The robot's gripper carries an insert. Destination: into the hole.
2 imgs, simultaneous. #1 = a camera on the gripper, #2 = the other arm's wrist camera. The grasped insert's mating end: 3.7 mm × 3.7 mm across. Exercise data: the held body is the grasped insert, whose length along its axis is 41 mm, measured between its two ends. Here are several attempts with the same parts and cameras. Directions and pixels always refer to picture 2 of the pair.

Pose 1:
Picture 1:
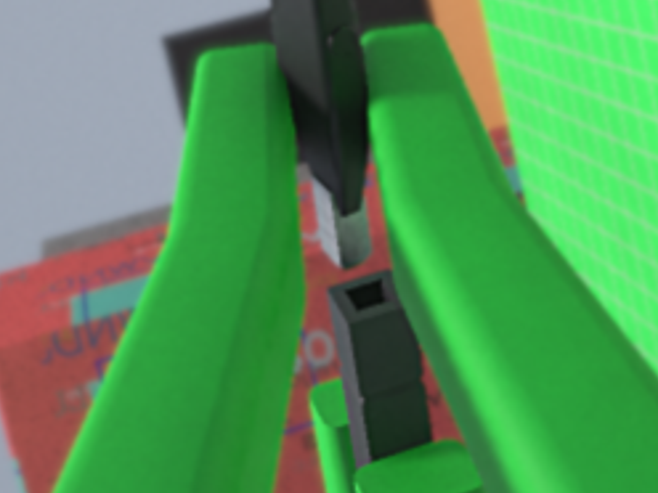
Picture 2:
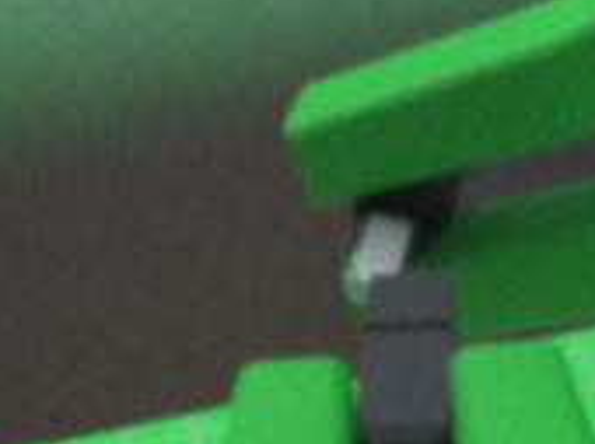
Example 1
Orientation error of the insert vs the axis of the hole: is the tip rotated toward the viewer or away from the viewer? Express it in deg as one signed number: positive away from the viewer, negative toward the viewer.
2
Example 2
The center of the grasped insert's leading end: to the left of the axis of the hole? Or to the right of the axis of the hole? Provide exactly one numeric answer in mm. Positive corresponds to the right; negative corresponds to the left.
-3.8
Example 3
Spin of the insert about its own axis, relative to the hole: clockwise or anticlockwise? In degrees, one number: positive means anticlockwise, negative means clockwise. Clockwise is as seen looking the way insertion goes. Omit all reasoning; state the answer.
11
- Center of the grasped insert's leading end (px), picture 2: (370, 293)

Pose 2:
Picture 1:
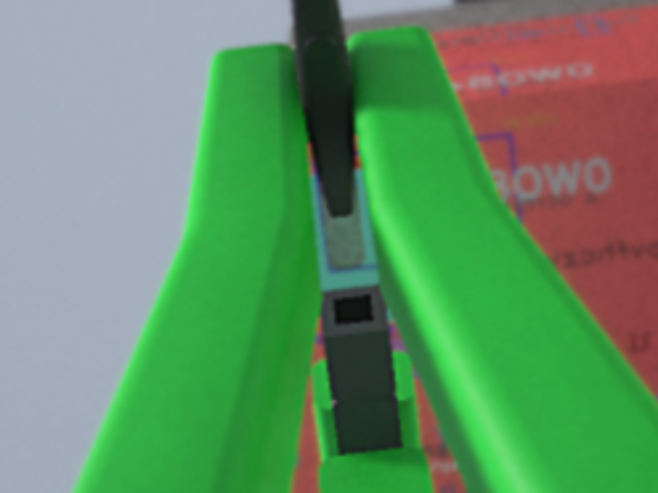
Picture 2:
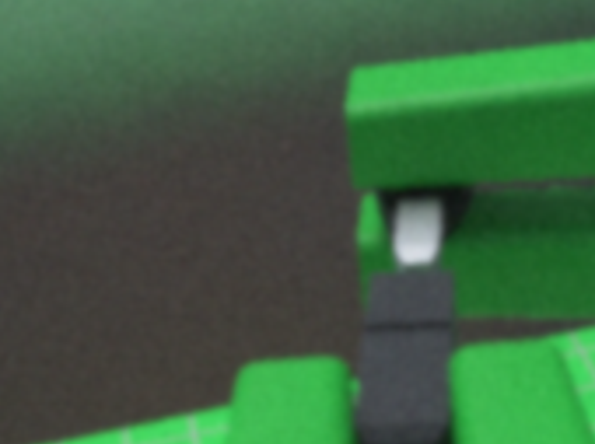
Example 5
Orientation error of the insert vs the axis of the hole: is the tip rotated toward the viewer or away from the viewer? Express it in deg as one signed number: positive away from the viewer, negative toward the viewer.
0
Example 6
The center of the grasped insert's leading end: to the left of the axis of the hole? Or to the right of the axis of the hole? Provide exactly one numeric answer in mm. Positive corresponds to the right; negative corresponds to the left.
0.0
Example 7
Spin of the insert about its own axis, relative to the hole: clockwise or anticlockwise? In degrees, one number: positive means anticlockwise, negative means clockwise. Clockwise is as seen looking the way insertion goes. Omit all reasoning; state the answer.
0
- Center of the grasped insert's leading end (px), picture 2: (417, 272)

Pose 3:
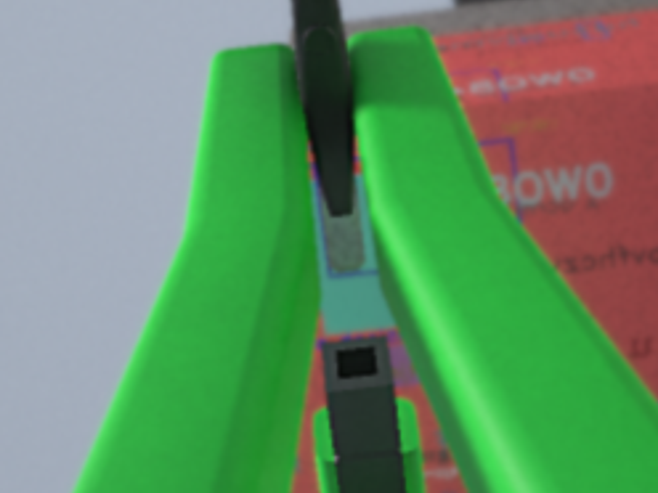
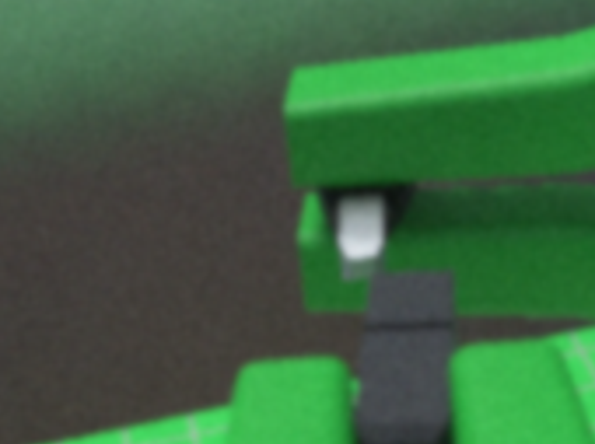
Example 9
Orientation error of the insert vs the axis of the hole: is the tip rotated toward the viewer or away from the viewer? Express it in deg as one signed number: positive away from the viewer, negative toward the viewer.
-1
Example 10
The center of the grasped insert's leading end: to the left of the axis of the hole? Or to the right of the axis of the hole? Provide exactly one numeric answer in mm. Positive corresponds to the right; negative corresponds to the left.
-4.8
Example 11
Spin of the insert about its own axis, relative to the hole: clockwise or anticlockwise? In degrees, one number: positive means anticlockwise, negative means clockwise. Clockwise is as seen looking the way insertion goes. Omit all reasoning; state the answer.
0
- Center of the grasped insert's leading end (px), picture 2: (362, 267)

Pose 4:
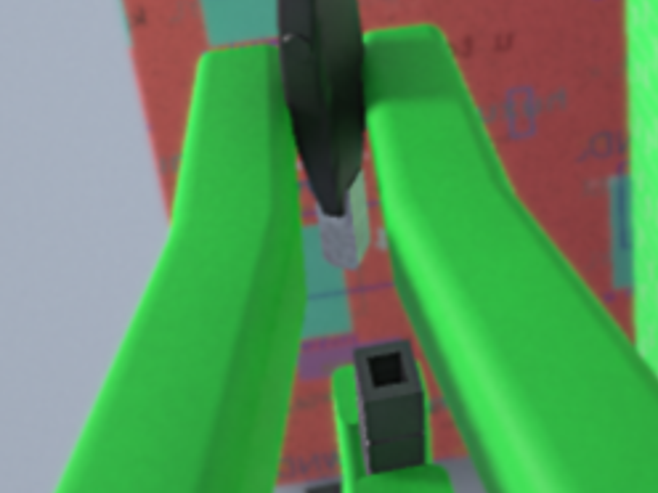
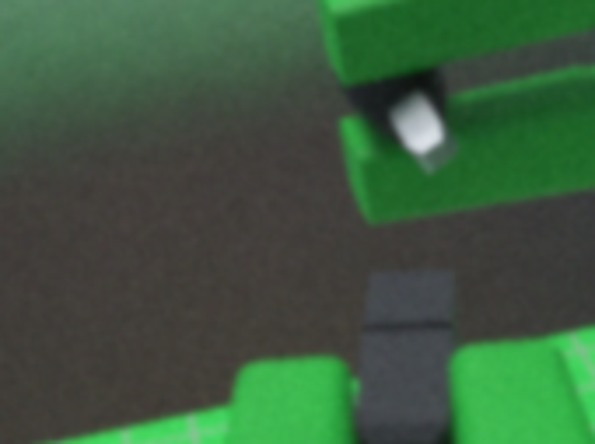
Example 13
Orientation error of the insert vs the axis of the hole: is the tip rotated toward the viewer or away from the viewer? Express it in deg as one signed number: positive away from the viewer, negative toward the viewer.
-2
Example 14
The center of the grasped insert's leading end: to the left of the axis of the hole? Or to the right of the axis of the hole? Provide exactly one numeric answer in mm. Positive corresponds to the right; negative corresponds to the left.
1.1
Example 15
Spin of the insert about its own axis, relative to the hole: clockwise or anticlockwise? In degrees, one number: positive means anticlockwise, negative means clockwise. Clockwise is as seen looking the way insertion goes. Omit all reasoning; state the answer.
-30
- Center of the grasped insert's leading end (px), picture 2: (437, 154)

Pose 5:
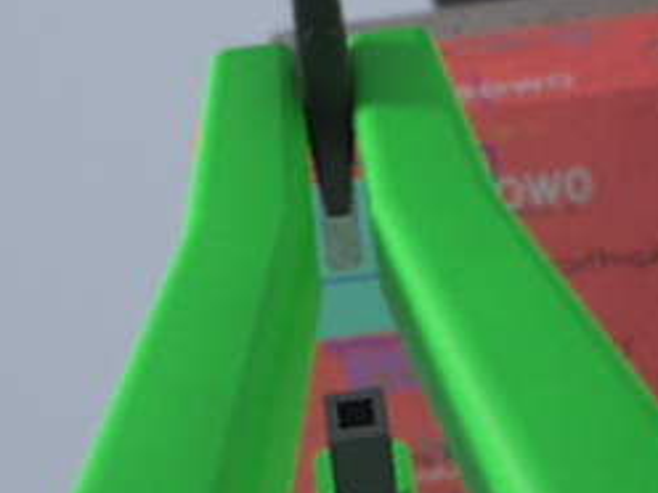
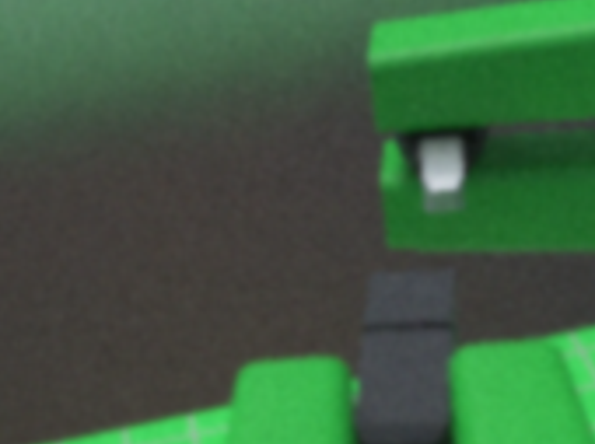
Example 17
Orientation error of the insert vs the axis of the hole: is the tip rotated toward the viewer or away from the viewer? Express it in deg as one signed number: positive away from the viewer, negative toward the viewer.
-1
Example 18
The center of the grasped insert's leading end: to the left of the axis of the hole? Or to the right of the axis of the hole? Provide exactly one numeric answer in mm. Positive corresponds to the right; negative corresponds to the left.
2.1
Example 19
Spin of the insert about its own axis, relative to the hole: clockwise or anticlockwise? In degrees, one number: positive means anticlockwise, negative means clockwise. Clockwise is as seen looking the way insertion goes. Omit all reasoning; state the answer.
-1
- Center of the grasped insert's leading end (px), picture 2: (444, 199)

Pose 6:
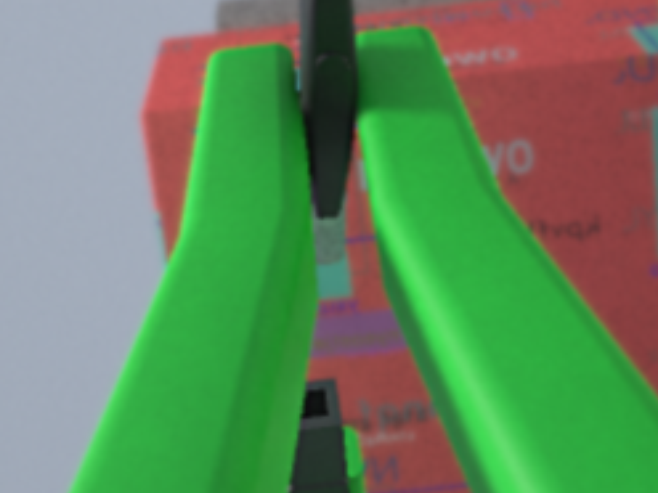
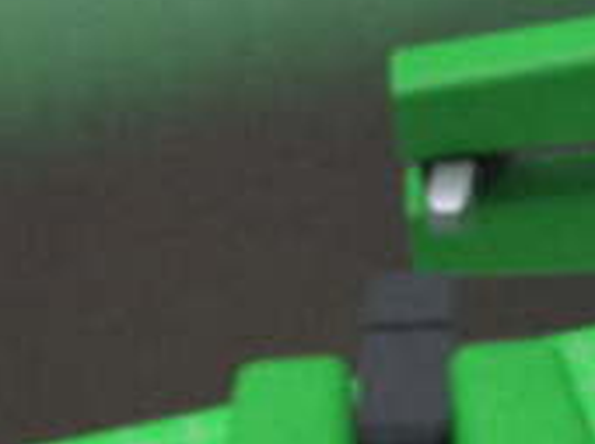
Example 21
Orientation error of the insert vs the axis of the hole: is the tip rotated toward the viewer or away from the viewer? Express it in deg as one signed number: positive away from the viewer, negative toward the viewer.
-3
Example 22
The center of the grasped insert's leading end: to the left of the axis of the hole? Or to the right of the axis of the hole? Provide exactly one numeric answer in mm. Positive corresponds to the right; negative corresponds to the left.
2.4
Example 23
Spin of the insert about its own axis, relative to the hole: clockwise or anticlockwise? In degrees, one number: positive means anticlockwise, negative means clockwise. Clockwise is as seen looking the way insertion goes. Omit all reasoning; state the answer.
-2
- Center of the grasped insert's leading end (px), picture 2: (446, 220)
